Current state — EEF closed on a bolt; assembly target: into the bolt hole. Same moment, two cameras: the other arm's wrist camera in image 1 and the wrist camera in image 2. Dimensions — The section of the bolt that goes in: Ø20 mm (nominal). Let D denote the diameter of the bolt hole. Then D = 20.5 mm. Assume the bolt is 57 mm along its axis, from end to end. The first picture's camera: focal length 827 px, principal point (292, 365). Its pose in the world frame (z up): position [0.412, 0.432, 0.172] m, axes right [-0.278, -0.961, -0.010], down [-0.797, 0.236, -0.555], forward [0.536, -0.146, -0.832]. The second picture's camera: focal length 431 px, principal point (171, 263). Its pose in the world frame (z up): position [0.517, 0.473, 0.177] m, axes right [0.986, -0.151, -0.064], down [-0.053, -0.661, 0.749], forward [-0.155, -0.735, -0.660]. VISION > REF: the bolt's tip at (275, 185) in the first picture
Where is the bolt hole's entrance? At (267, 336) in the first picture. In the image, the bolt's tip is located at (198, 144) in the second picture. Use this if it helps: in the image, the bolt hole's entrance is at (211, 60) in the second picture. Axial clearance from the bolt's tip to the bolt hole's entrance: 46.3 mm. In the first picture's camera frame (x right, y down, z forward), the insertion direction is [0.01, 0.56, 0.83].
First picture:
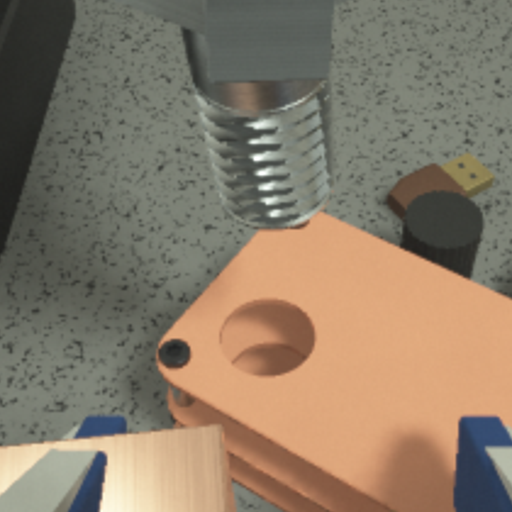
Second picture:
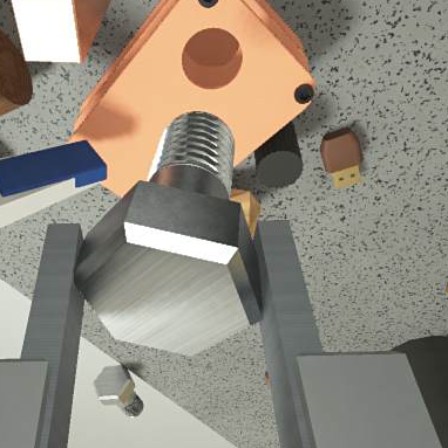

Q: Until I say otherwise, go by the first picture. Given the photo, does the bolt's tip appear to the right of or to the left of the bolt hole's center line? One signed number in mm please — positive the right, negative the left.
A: 2.8
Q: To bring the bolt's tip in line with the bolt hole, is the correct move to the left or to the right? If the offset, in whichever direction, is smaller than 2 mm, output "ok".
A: Left
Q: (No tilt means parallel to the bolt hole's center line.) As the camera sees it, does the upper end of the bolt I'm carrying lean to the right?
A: No
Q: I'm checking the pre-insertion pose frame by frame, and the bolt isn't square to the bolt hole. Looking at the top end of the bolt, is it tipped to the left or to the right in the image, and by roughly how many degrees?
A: To the left, about 3°
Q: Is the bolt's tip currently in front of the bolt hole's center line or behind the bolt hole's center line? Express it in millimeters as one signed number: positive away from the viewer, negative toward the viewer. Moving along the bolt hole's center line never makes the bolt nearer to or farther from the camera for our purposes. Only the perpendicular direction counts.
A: -3.2
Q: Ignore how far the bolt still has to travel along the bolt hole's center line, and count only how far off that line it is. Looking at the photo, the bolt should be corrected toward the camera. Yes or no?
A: No
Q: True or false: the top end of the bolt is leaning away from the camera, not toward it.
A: False
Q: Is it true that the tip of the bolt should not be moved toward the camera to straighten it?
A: No
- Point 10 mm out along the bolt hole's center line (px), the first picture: (265, 307)
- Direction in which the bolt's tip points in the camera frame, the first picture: [0.06, 0.47, 0.88]
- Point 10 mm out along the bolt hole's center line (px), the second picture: (211, 73)
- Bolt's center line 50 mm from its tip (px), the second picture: (169, 278)
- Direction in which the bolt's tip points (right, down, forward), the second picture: [0.15, -0.70, 0.70]
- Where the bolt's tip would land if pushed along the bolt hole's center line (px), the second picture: (201, 67)
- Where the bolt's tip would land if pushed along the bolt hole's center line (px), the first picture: (281, 348)
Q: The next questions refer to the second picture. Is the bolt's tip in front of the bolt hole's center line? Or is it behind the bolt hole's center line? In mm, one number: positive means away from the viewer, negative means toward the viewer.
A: 2.4
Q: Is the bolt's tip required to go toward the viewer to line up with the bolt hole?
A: Yes
